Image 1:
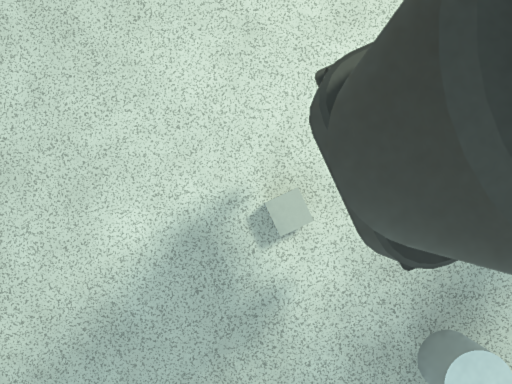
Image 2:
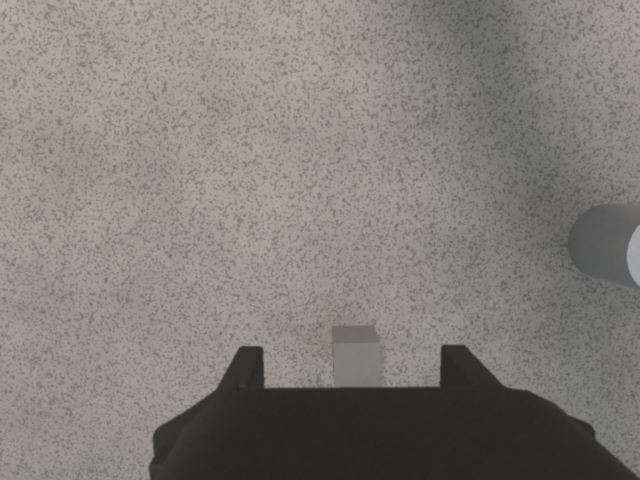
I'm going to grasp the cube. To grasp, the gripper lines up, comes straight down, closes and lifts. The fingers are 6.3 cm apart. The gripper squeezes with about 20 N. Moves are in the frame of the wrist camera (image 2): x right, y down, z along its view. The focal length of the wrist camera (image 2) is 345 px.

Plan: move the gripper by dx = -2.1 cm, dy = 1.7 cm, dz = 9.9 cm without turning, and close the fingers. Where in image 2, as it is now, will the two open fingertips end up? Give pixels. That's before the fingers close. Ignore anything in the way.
(256, 340) and (354, 339)

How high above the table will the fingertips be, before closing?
1.5 cm

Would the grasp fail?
Yes.

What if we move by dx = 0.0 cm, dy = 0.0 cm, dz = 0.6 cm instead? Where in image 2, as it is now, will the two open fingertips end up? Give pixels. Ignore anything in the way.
(266, 367) and (434, 366)

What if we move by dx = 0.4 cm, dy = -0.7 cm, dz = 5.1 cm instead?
(289, 319) and (413, 318)

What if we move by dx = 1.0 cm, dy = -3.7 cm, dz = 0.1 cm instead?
(292, 271) and (465, 269)

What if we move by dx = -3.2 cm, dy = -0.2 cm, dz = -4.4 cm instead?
(94, 436) and (366, 435)
